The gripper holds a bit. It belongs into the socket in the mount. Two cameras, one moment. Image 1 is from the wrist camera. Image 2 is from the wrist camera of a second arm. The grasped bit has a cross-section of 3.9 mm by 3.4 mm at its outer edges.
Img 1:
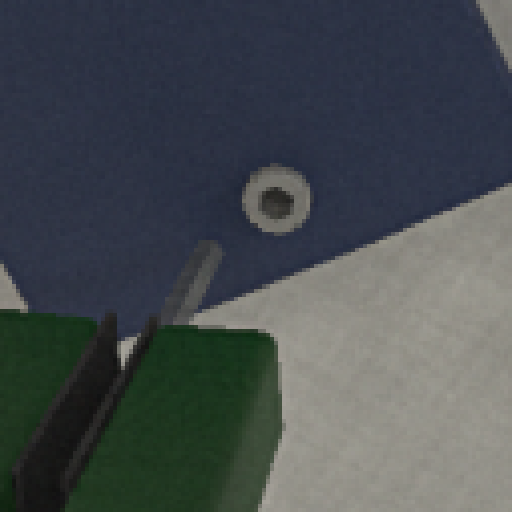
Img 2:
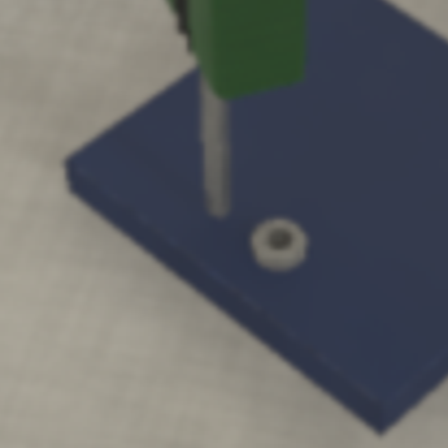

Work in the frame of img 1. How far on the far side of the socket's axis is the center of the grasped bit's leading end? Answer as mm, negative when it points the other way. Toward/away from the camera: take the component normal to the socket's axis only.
+9.2

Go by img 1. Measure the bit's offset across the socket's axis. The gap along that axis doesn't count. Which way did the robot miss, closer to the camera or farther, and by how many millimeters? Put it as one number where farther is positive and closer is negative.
+9.2 mm
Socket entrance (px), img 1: (275, 203)
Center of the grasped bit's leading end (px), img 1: (208, 252)
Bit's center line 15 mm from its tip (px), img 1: (181, 305)
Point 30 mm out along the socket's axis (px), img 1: (242, 321)
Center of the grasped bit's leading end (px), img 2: (218, 209)
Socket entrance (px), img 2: (278, 238)
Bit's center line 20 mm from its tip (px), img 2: (215, 112)
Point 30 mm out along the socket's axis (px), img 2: (279, 97)
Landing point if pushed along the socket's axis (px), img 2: (218, 210)
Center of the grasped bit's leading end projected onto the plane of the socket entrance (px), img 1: (208, 251)
